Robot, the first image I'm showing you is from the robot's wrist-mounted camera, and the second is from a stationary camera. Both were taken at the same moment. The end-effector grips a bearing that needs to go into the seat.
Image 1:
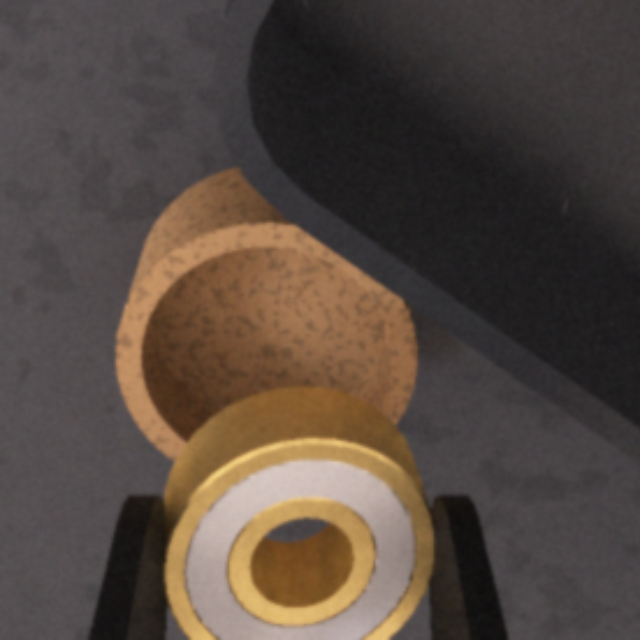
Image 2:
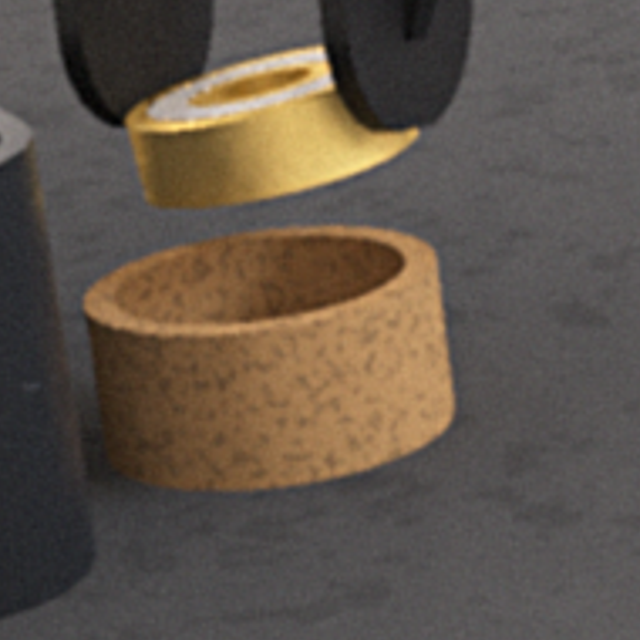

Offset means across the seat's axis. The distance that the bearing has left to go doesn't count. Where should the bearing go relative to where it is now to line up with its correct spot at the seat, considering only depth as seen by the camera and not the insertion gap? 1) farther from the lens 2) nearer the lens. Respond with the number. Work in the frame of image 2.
2

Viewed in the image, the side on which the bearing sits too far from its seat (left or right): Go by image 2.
Right

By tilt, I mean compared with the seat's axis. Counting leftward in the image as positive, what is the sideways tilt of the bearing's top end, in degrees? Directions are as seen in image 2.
7°

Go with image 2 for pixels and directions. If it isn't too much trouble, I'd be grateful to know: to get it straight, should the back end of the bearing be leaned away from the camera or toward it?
Toward

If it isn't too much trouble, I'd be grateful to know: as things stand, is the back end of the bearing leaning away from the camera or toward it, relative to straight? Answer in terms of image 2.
Away

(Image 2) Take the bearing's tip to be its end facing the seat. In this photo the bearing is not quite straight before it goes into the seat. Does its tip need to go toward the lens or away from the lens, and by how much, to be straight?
Away from the lens, 3°
